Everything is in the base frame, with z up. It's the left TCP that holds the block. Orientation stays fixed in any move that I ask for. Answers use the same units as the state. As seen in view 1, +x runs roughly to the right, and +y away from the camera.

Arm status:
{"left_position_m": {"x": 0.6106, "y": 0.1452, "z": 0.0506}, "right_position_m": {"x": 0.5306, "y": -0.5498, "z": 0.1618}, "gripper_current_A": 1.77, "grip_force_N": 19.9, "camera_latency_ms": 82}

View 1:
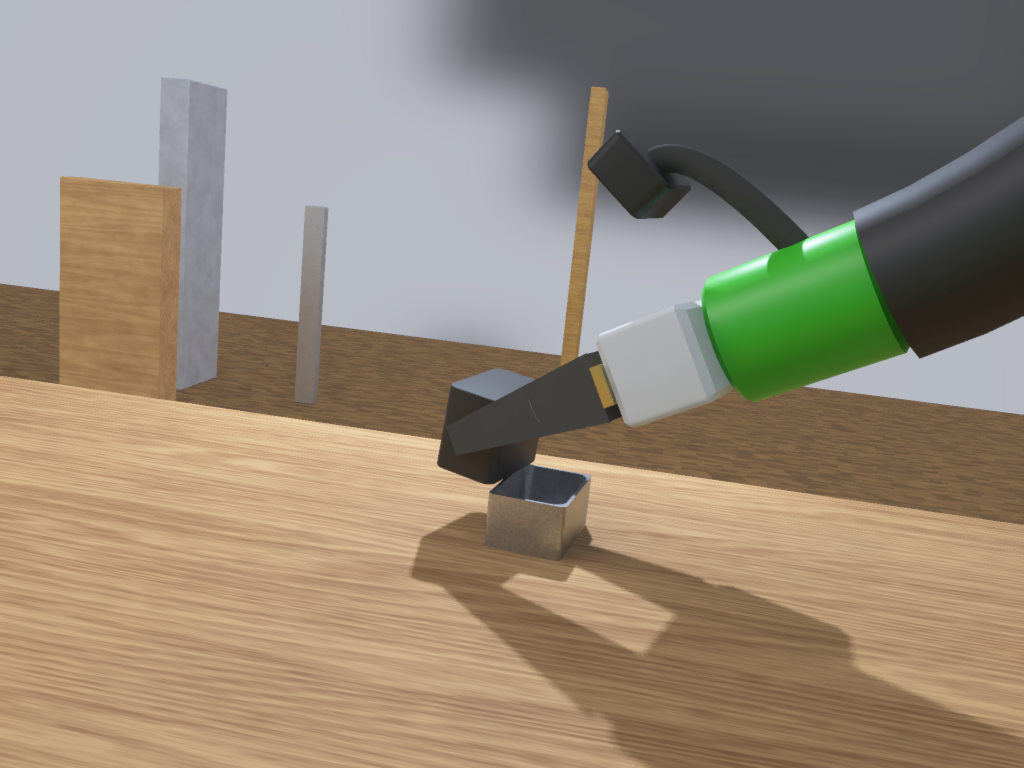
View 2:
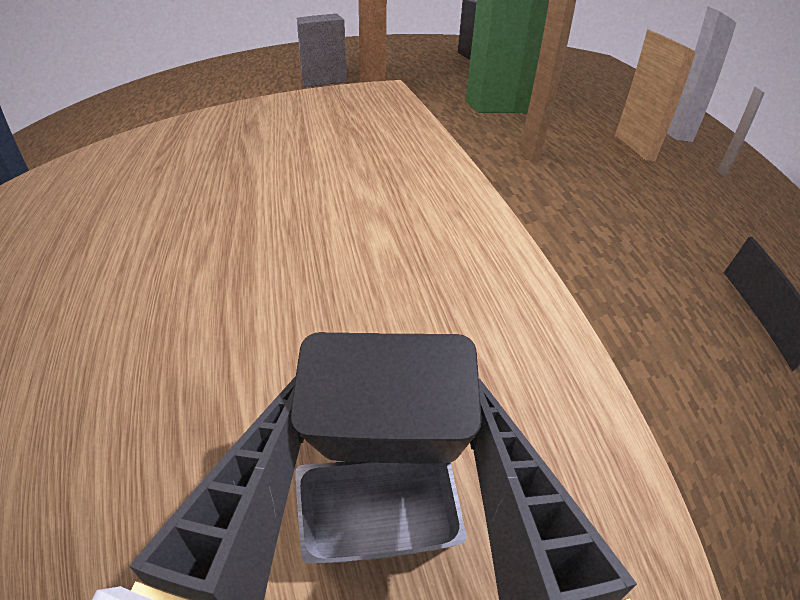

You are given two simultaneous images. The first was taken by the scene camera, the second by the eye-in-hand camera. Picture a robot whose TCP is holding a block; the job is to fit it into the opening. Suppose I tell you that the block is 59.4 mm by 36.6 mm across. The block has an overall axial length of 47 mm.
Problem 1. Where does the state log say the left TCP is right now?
{"x": 0.6106, "y": 0.1452, "z": 0.0506}
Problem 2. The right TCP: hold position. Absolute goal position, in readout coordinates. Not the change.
{"x": 0.5306, "y": -0.5498, "z": 0.1618}
